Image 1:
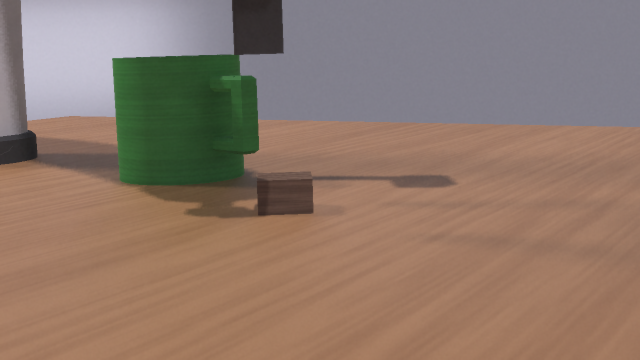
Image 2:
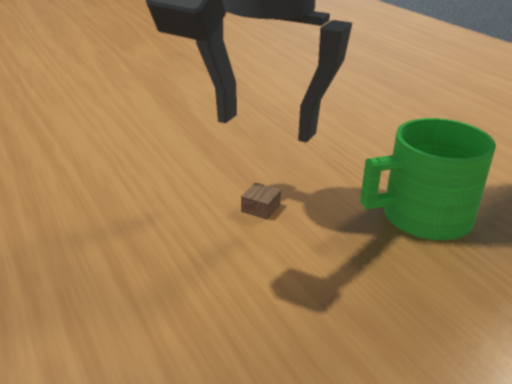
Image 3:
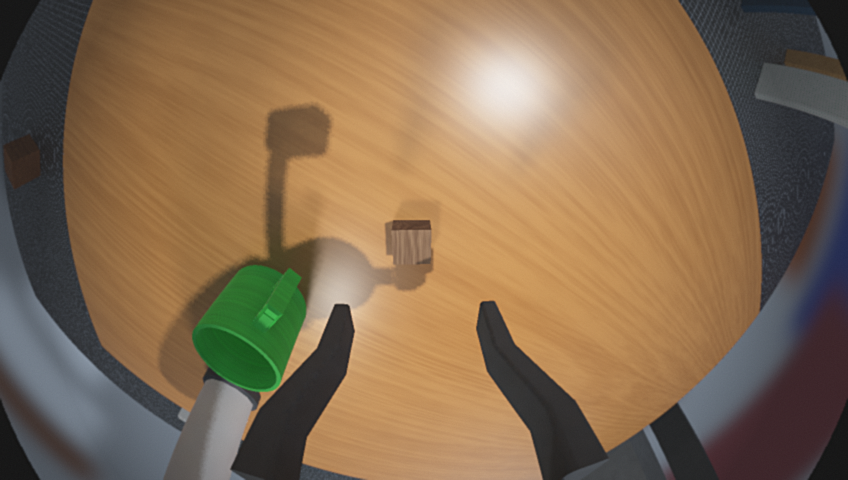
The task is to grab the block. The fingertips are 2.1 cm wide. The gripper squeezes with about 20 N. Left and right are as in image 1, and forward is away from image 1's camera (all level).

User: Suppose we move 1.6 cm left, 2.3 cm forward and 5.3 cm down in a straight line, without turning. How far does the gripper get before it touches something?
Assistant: All the way
